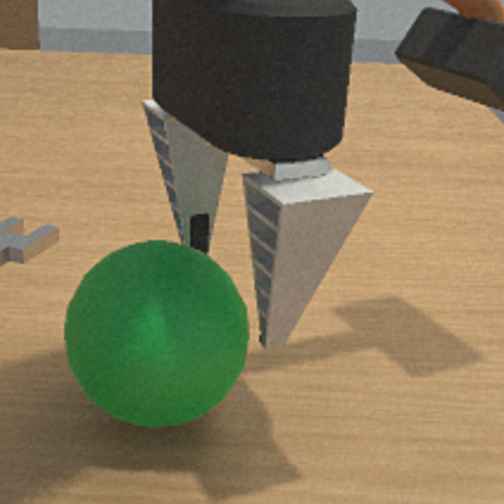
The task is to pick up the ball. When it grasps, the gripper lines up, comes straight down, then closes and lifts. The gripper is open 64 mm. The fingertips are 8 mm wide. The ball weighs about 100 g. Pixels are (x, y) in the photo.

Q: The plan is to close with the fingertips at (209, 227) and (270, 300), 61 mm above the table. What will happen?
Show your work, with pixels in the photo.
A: Way in: clear.
Between the pads: nothing. They close 4 mm to the side of it.
Answer: The fingers miss it, and close on air.
